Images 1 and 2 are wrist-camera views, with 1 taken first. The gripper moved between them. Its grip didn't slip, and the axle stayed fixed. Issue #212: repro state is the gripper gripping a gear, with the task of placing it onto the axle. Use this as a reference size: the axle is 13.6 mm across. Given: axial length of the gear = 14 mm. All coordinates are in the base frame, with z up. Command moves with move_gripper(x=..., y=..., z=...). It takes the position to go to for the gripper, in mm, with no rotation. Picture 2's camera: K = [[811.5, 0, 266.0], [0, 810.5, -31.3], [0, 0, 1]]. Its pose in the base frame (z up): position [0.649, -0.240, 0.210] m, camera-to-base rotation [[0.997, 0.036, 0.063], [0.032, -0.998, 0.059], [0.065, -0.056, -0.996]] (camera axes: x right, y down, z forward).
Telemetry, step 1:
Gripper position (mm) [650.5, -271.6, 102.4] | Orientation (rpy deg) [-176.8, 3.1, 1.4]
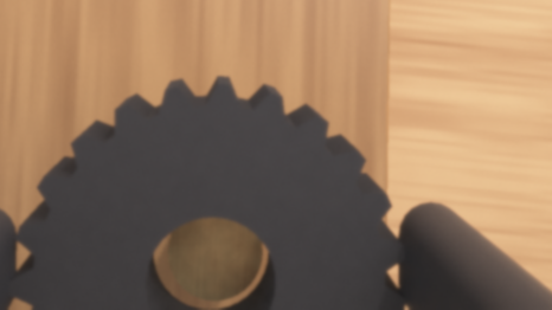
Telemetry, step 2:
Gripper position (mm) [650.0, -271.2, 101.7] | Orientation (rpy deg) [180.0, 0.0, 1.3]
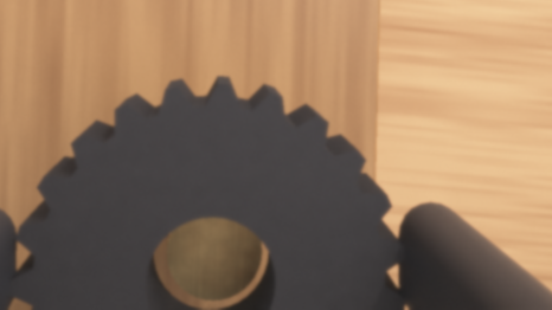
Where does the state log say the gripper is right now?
[650.0, -271.2, 101.7]

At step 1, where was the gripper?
[650.5, -271.6, 102.4]

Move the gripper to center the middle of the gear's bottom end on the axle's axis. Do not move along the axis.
move_gripper(x=650.5, y=-271.8, z=101.7)
